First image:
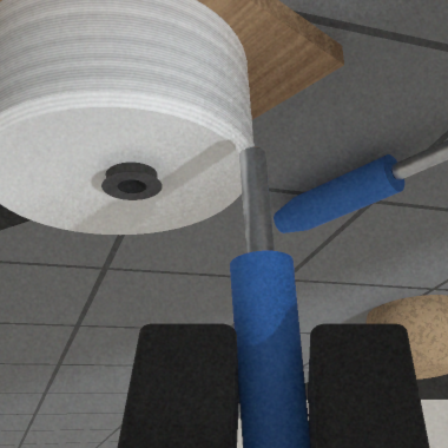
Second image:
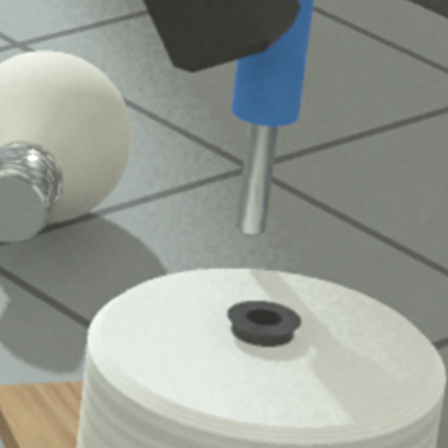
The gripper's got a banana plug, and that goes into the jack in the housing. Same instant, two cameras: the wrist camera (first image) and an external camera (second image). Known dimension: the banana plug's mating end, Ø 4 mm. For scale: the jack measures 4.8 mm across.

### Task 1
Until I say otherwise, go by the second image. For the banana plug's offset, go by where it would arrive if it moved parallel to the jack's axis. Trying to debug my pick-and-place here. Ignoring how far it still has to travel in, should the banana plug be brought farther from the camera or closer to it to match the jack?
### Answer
Closer

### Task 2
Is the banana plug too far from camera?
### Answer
Yes

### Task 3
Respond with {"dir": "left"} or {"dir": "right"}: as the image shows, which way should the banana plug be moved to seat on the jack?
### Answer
{"dir": "right"}

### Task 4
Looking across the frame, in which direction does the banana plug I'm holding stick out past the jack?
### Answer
To the left.

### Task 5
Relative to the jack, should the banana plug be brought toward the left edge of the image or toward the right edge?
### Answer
It should be brought toward the right edge.
